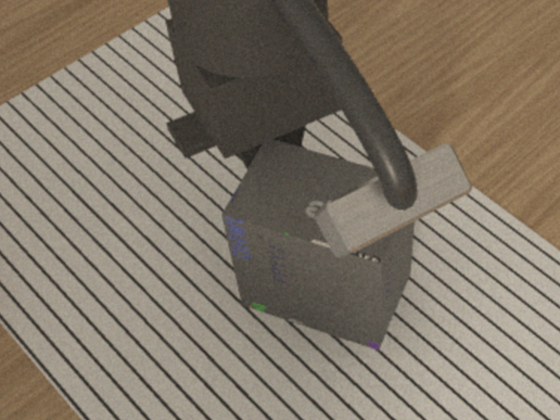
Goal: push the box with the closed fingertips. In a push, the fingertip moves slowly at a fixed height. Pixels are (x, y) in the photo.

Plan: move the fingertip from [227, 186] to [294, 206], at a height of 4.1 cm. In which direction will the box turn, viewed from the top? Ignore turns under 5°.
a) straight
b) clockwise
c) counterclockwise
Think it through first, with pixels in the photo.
In the photo, it goes mostly right.
The center of mass is at [324, 247].
The push's line passes above the center of mass.
Pushing right, above the center of mass, turns it clockwise.
Answer: b
